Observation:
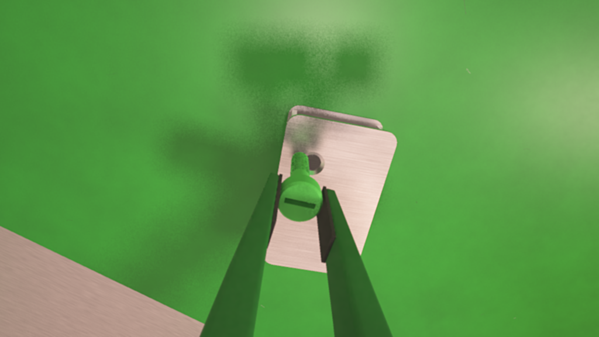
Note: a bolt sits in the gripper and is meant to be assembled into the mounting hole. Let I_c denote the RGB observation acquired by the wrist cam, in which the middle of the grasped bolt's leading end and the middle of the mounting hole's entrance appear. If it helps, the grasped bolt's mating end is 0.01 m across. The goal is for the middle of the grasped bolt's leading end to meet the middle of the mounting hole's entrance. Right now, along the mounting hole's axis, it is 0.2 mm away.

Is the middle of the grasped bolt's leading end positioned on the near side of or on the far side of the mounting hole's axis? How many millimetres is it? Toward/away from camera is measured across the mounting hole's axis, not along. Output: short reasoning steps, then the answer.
Tip at [299, 159], mounting hole at [312, 163]
Gap along the axis ≈ 0.2 mm
Pushed straight in, it lands at [299, 159]
Its miss has a component of 4.7 px to the near side
Scale that way ≈ 1.62 px/mm
Offset = 4.7 / 1.62 = 2.9 mm
Answer: Near side, 2.9 mm
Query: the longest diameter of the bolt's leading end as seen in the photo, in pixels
17 px
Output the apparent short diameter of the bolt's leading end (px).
16 px
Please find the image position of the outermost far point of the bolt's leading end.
[300, 167]
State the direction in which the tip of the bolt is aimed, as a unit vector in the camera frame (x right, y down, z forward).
[0.00, -0.37, 0.93]
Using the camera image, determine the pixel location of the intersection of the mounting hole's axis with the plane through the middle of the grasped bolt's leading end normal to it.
[312, 163]
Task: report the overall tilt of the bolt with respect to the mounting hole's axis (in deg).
0 degrees
